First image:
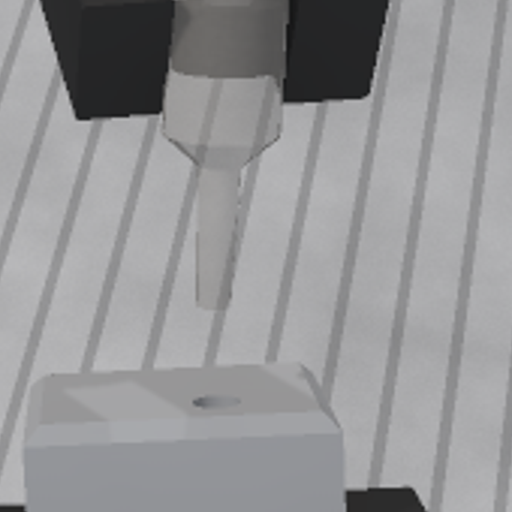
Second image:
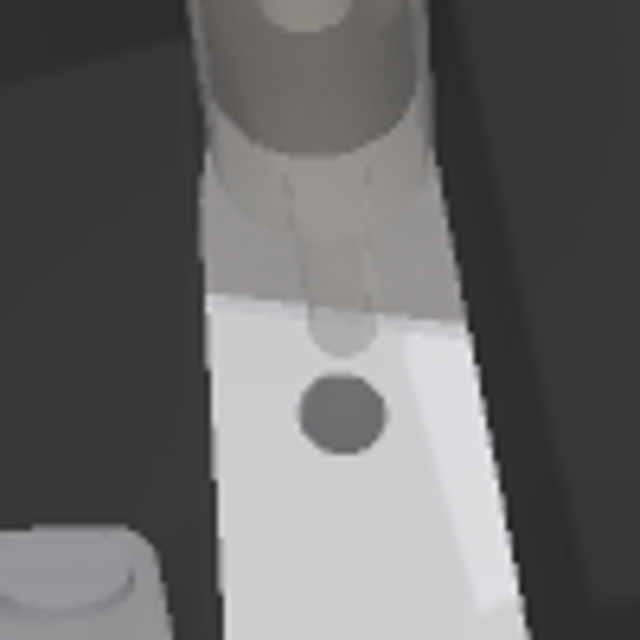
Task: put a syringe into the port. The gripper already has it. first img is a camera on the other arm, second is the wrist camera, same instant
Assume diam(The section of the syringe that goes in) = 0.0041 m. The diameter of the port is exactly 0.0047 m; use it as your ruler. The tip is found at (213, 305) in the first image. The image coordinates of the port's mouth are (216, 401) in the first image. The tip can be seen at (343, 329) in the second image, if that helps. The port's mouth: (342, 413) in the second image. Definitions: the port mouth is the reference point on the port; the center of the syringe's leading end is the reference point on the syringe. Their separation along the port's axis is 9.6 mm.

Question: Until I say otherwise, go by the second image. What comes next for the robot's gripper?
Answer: Swing the syringe's tail end 4° right and 6° toward the camera, pivoting on its tip. Then push it straight in.
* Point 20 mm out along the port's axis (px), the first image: (207, 196)
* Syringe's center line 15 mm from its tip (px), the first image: (220, 150)
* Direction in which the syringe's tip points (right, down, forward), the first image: [0.00, 0.96, 0.29]
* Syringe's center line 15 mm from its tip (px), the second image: (324, 162)
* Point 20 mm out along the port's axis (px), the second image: (345, 239)
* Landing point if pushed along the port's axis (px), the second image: (341, 409)
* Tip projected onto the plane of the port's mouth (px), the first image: (217, 402)
